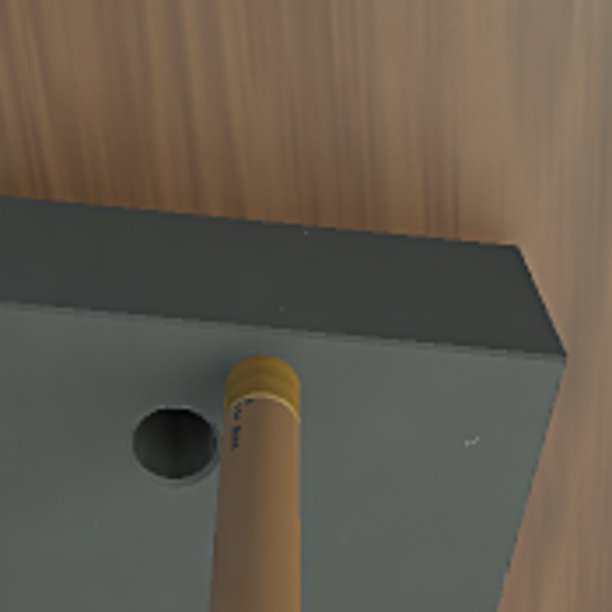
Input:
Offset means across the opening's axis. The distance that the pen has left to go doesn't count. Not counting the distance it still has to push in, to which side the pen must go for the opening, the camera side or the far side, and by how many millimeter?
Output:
To the far side, 9.8 mm.
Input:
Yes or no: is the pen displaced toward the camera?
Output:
Yes
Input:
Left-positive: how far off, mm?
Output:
-12.2 mm
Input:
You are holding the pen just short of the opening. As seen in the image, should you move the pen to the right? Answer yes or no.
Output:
No
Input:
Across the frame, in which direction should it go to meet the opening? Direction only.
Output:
left
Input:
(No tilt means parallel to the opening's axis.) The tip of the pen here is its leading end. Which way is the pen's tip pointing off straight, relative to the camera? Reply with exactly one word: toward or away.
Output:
toward
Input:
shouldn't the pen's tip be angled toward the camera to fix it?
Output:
no
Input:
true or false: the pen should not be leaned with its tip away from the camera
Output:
false
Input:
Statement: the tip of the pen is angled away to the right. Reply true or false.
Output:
true
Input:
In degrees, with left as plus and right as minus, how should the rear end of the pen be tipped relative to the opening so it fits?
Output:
-3.3°
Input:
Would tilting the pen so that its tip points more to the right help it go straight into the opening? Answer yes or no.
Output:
no
